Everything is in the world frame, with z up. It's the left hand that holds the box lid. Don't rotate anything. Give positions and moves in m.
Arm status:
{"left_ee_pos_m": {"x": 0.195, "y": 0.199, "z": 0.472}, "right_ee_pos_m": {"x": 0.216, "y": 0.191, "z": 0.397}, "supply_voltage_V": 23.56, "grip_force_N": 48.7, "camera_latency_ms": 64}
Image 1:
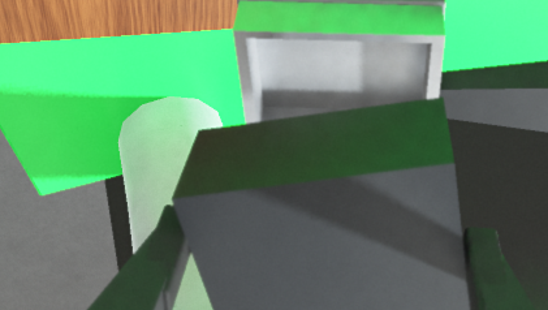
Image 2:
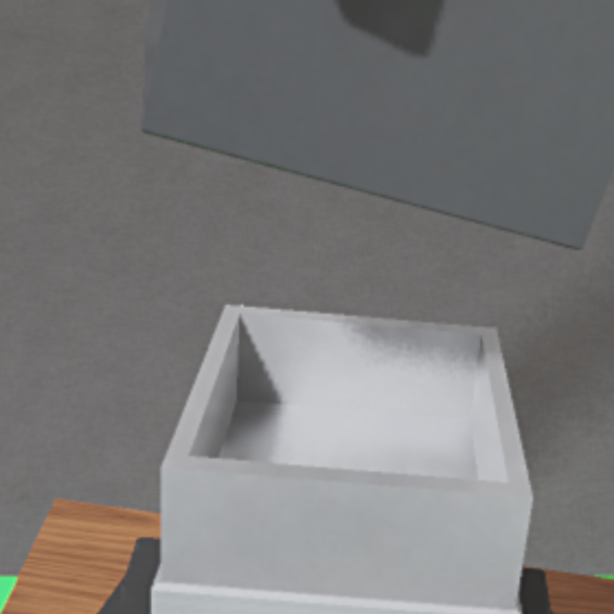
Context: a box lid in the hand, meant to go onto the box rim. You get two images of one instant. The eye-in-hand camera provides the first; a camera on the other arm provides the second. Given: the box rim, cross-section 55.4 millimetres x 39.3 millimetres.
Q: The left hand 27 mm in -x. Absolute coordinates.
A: {"x": 0.168, "y": 0.199, "z": 0.472}
